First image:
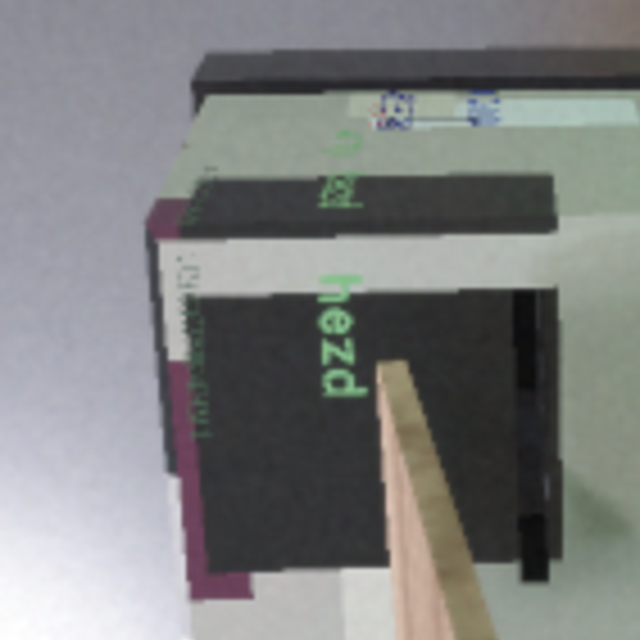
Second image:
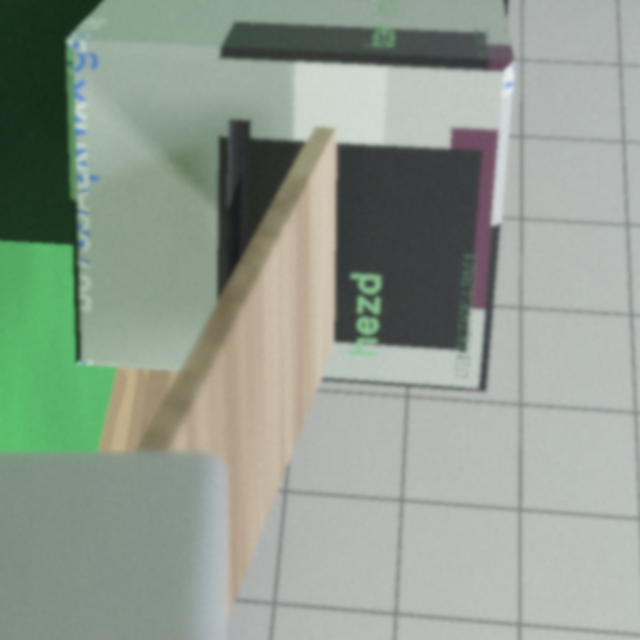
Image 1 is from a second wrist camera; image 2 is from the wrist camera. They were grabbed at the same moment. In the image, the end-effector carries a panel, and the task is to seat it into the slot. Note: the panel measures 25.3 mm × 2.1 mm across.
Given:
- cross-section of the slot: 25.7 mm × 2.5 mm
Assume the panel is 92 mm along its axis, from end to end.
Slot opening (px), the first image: (531, 439)
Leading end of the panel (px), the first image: (401, 520)
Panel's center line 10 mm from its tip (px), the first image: (413, 568)
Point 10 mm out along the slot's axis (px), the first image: (534, 493)
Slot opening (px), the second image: (238, 230)
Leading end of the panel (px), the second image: (325, 239)
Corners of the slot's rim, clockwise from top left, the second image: (228, 118), (251, 120), (247, 336), (225, 334)
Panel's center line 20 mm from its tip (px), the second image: (282, 333)
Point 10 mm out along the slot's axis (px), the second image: (226, 265)
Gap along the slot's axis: 8.1 mm
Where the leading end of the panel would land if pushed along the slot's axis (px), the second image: (330, 212)
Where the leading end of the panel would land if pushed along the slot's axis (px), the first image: (404, 475)

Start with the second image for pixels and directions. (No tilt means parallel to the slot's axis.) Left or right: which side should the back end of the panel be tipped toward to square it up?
Right

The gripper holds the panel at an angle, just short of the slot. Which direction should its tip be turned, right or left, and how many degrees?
Left, 6 degrees

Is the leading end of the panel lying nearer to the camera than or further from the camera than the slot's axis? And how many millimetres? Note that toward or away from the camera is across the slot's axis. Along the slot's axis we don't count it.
4.9 mm nearer

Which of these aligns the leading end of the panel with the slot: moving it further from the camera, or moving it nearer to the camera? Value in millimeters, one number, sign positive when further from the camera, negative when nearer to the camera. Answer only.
+4.9

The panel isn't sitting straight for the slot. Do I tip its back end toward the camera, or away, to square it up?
Toward

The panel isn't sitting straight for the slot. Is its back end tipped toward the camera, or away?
Away

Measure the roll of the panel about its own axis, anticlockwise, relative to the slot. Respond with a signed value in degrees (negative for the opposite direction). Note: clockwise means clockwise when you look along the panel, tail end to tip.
+1

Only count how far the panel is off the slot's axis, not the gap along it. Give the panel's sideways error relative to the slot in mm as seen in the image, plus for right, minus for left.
+9.2 mm

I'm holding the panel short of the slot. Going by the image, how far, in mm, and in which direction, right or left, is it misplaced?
9.2 mm, right

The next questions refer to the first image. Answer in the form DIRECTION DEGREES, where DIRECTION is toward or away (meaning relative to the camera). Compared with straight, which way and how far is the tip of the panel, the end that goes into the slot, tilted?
away 5

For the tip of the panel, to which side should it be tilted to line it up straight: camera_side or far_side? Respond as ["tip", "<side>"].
["tip", "camera_side"]

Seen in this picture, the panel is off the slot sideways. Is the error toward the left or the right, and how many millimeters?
Toward the left, 10.0 mm

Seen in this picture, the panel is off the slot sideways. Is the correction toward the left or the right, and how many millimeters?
Toward the right, 10.0 mm
